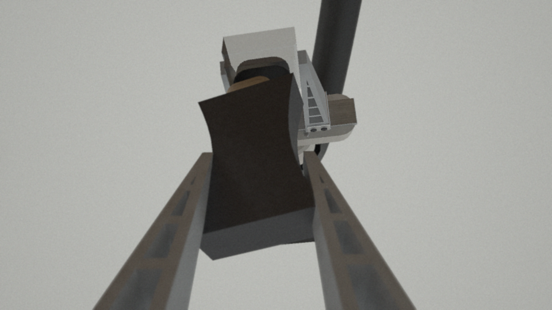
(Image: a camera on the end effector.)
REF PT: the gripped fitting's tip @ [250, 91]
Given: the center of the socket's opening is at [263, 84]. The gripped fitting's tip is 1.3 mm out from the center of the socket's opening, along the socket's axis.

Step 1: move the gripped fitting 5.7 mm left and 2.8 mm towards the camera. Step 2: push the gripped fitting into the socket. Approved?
No. That move goes the wrong way. Tilt the gripped fitting's rear end 4 degrees left, pivoting on its tip. Roll it 9 degrees clockwise, as seen from its rear end. Shift the gripped fitting 5.7 mm right and 2.8 mm towards the camera. Then slide it straight in.

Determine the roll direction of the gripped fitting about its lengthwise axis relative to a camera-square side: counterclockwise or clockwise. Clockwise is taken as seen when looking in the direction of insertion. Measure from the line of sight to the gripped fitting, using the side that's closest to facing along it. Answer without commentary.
counterclockwise

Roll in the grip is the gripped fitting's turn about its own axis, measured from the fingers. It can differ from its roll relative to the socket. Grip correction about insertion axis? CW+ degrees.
+18°

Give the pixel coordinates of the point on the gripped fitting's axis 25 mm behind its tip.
[253, 129]

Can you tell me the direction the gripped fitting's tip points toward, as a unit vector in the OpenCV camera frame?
[-0.10, -0.75, 0.65]

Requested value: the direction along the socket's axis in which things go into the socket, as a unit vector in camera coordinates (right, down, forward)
[-0.03, -0.76, 0.65]

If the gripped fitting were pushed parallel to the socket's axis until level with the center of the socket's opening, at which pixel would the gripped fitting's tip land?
[250, 89]

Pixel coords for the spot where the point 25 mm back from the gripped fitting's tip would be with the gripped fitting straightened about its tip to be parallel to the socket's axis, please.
[249, 129]

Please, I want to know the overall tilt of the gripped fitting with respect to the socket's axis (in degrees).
4 degrees
